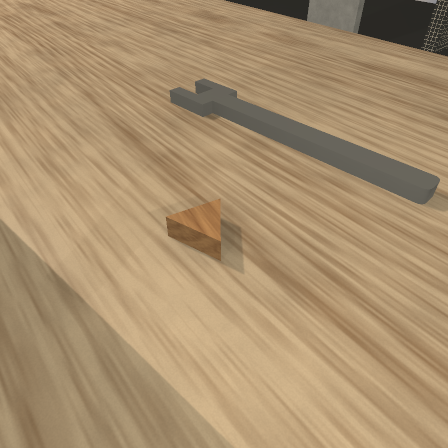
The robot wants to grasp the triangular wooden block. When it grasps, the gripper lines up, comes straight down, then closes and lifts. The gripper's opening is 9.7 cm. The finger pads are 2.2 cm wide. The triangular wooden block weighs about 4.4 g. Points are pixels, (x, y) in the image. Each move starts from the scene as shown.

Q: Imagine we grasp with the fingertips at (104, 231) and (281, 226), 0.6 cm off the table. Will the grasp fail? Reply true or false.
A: false

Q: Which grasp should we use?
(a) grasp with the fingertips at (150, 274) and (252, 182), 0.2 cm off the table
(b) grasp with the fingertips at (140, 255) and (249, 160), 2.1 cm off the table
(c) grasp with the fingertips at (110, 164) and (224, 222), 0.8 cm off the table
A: (a)

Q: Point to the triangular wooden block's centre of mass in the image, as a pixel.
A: (202, 227)

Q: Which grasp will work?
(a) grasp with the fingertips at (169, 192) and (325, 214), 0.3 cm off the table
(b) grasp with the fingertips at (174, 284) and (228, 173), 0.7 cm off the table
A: (b)

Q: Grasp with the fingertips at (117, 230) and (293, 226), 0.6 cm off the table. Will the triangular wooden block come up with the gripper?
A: Yes

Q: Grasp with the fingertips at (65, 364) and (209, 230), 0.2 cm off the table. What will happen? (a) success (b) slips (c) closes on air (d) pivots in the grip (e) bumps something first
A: e
